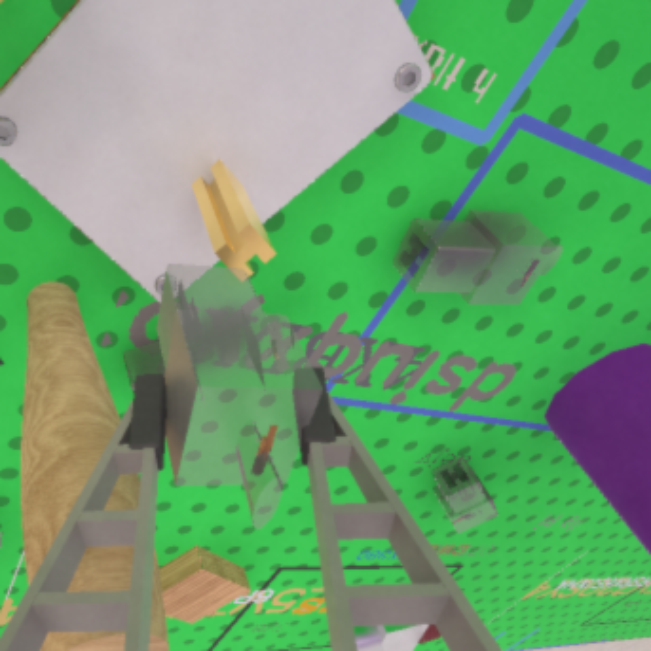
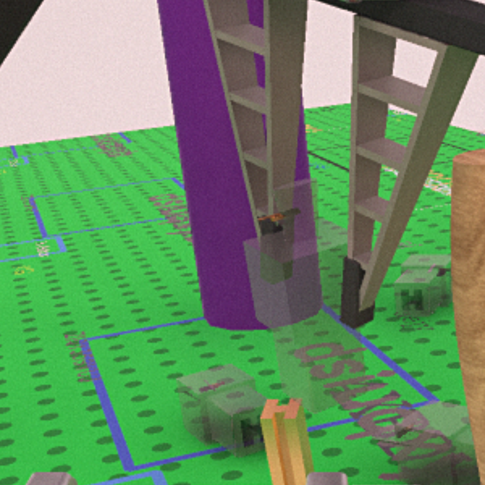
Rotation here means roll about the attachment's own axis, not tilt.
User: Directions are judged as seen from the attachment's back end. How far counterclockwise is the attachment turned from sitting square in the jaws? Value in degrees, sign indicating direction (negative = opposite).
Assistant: -14
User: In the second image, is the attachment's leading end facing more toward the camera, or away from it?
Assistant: Away
